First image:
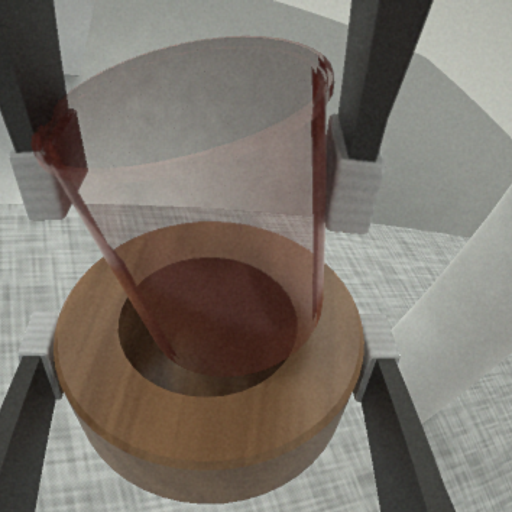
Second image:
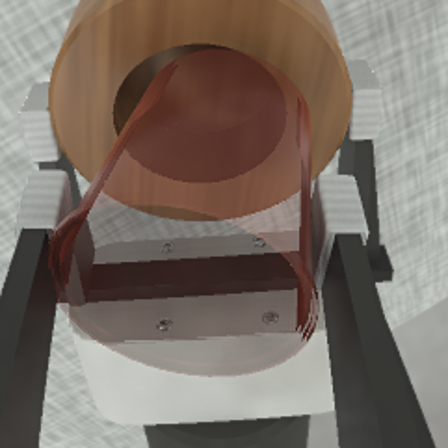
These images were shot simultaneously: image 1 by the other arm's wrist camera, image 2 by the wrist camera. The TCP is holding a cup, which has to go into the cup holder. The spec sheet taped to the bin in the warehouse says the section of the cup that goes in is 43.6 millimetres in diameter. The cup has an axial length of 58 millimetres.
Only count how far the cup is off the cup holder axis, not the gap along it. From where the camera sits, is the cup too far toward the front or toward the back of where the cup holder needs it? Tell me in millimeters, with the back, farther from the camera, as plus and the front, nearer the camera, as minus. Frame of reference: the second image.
-2 mm
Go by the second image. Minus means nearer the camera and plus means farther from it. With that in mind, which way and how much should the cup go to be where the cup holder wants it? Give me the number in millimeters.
+2 mm
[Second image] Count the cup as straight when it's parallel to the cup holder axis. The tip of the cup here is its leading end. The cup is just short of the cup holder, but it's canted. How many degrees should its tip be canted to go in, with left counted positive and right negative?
+11.1°
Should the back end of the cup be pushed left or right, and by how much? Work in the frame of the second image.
Right, 11.1°
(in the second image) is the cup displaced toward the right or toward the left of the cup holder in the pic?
toward the right
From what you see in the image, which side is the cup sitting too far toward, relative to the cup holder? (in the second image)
The right
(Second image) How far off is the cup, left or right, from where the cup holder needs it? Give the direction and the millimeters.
7 mm right
